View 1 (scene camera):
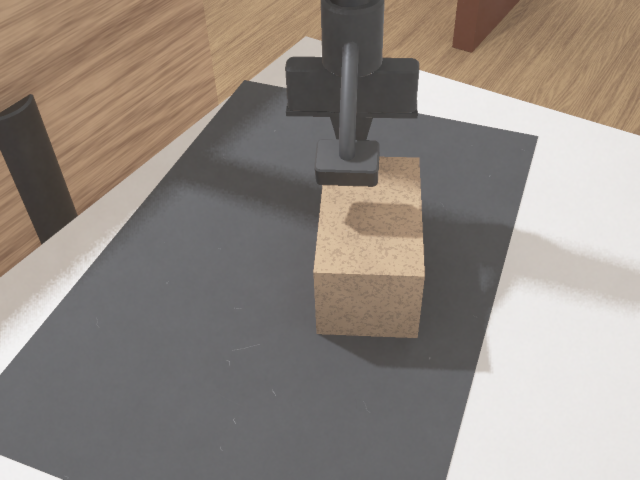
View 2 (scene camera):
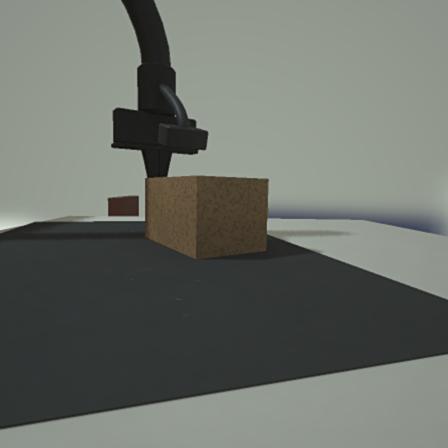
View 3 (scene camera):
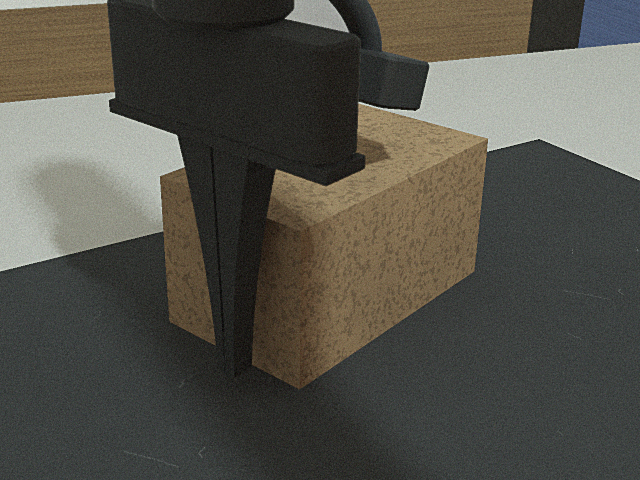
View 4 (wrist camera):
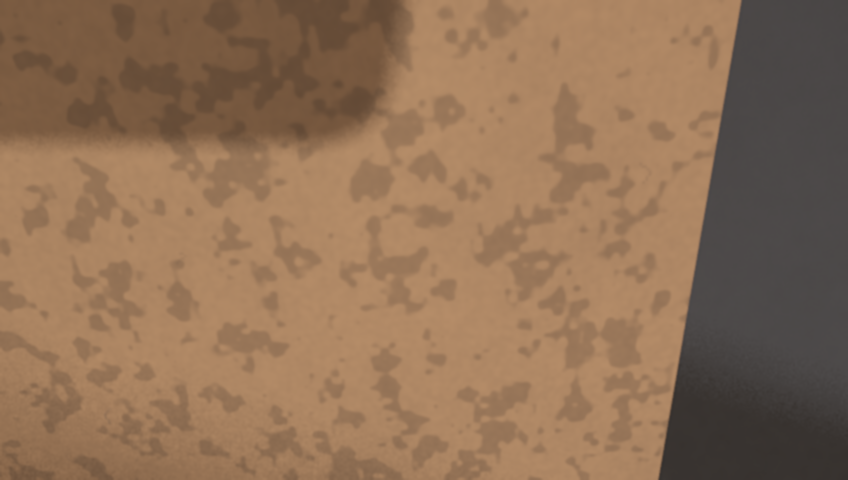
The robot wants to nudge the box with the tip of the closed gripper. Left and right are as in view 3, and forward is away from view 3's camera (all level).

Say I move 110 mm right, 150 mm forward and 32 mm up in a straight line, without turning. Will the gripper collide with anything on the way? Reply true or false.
true
